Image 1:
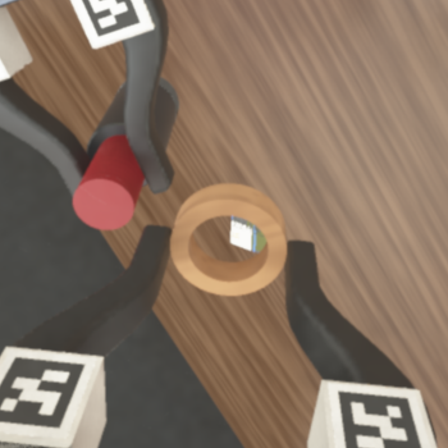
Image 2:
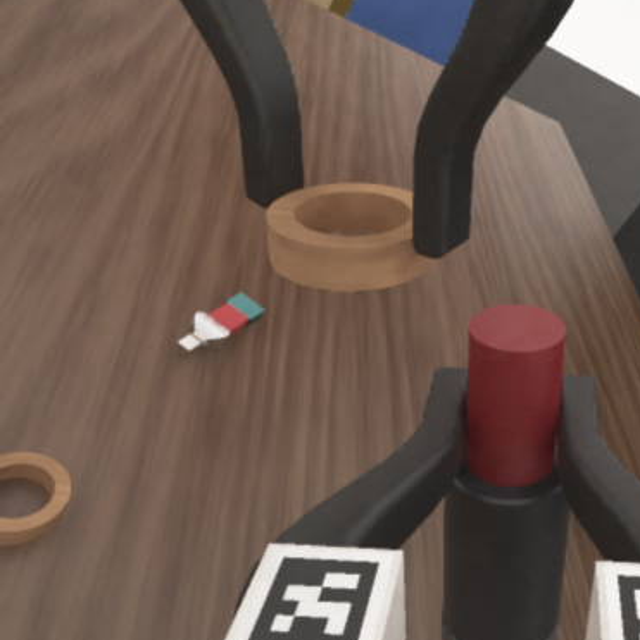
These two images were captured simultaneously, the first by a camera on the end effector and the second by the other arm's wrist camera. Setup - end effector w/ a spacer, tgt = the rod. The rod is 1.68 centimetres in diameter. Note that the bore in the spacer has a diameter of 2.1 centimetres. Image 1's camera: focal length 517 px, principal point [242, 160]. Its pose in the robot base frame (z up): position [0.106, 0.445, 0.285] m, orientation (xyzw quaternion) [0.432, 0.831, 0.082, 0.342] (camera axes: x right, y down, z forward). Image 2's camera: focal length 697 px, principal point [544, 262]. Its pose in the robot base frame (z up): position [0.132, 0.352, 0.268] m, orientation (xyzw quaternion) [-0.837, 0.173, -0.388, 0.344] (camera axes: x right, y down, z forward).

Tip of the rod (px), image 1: [103, 205]
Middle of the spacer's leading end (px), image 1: [230, 231]
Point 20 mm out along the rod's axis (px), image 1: [83, 250]
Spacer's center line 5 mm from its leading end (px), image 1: [229, 242]
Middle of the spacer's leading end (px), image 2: [355, 253]
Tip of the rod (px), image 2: [517, 326]
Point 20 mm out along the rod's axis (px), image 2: [523, 218]
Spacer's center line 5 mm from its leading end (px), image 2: [354, 229]
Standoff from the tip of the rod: 4.7 mm
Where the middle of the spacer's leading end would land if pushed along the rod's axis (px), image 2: [356, 276]
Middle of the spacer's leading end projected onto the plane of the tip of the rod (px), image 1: [230, 221]

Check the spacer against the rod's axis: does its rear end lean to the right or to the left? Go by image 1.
Left

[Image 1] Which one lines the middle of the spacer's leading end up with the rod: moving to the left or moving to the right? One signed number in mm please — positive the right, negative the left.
-35.5

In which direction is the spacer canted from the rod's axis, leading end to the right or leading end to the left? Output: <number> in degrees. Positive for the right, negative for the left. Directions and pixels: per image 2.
-1
